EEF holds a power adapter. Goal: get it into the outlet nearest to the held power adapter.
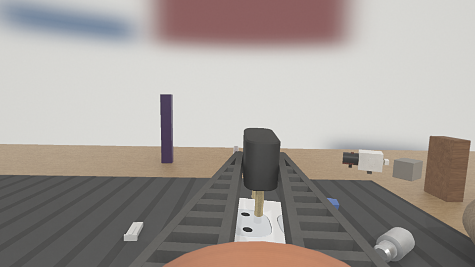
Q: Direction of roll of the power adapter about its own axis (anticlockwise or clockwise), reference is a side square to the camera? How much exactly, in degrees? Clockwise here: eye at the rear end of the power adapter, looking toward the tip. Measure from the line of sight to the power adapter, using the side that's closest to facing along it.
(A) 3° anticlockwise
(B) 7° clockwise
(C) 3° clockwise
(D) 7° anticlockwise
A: D
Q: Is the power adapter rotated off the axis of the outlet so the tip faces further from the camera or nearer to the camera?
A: further
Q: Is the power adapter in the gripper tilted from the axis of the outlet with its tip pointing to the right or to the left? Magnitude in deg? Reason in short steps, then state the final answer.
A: Tip at [256, 206]
30 mm back along its center line: [259, 153]
If it were straight, that would be at [264, 152]
The difference has a component of 4.4 px to the left
At about 1.93 px/mm, that's 4.4 / 1.93 = 2.3 mm
Its rear end leans asin(2.3 / 30) = 4° that way, so its tip points to the right
So: right, 4°
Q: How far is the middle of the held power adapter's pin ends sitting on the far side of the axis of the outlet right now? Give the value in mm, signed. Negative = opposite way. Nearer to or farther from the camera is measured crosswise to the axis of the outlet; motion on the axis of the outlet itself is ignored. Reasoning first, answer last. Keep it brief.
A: Tip at [256, 206], outlet at [246, 221]
Gap along the axis ≈ 12.9 mm
Pushed straight in, it lands at [253, 228]
Its miss has a component of 5.8 px nearer to the camera
Scale that way ≈ 0.82 px/mm
Offset = 5.8 / 0.82 = 7.1 mm
So: -7.1
